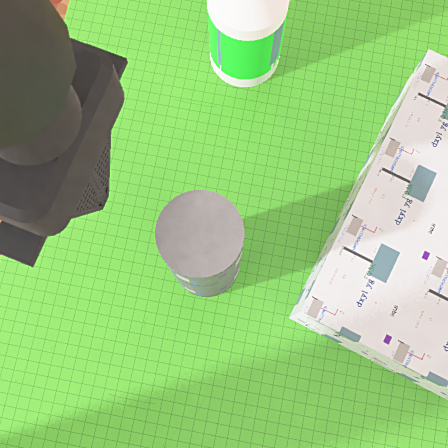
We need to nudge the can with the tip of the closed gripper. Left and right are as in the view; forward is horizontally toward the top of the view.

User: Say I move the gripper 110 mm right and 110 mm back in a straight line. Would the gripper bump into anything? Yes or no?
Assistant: Yes
